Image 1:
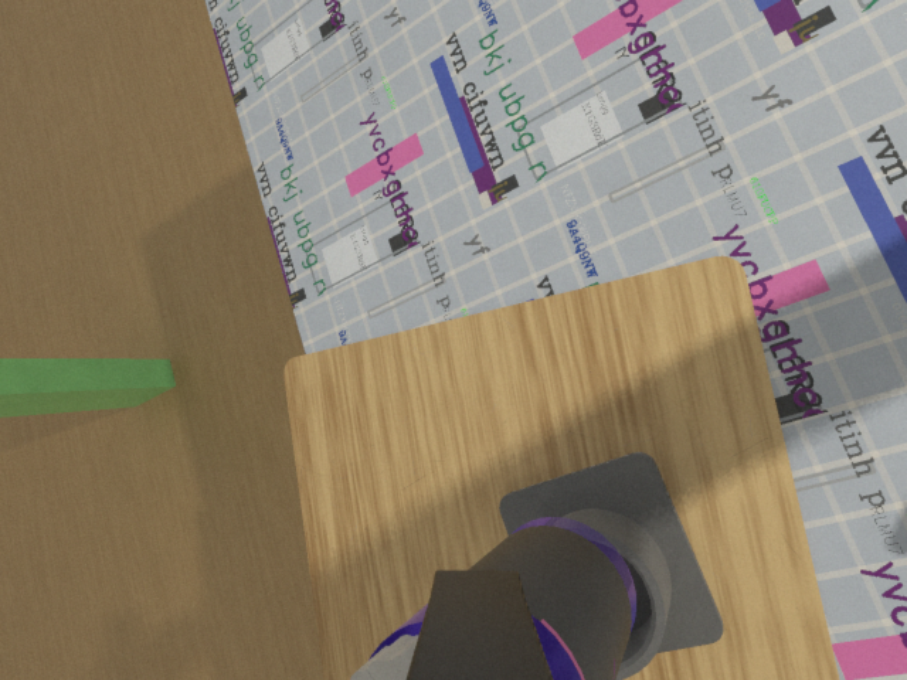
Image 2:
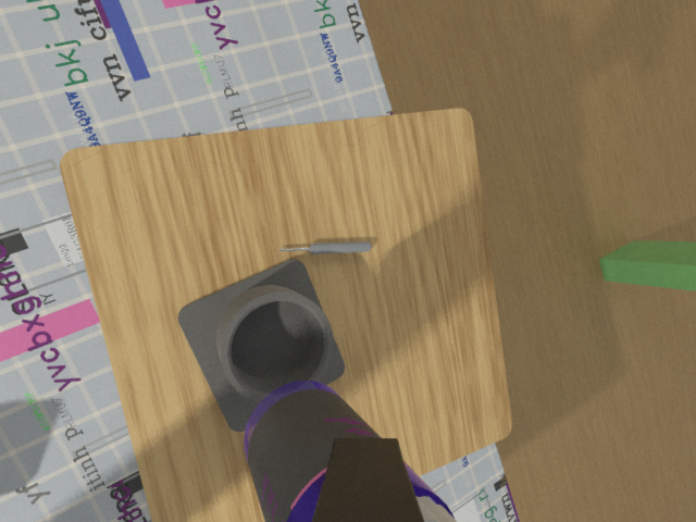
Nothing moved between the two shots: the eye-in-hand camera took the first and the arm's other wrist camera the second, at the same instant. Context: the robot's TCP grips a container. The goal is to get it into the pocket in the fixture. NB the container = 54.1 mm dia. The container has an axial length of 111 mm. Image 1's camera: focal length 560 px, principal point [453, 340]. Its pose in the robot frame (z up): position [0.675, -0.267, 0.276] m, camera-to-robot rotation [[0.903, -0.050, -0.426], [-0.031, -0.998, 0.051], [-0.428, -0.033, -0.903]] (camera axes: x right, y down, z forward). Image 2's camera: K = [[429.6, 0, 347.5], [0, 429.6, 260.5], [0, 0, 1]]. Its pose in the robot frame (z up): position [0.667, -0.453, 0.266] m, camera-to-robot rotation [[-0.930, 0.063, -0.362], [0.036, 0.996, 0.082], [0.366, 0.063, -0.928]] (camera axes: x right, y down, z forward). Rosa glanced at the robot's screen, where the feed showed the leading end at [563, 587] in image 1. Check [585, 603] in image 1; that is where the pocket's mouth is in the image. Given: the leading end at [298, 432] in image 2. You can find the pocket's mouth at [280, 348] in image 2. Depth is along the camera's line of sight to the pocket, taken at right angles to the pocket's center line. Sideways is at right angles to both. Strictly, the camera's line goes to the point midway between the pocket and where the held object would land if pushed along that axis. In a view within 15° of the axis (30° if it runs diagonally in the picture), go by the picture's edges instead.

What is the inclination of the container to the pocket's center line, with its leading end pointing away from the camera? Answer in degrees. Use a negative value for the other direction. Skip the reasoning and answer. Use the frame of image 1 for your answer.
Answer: 0

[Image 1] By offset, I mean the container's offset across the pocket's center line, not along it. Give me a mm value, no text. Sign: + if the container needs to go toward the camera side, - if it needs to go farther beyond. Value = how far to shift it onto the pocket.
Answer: -26.2

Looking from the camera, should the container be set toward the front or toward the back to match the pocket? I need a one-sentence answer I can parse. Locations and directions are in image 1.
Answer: It should be set toward the back.

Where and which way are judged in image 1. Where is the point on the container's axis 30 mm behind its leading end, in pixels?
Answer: [540, 620]

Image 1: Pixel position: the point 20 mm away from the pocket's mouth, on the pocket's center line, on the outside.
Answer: [575, 621]

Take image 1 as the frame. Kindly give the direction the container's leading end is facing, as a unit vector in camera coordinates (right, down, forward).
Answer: [0.43, 0.03, 0.90]

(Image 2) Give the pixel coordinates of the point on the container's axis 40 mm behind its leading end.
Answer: [323, 474]

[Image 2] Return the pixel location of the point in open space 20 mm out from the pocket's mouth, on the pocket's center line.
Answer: [287, 357]

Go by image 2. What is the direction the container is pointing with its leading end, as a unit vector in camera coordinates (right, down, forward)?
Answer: [-0.37, -0.06, 0.93]

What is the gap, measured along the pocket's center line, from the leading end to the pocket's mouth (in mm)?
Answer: 55.5 mm

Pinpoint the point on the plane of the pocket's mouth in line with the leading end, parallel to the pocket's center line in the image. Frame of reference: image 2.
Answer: [275, 393]

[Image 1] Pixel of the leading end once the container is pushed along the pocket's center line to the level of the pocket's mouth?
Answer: [592, 544]

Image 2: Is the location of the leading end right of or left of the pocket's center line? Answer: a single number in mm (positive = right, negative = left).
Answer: -3.5

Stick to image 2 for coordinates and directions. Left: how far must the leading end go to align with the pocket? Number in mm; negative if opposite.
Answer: -3.5
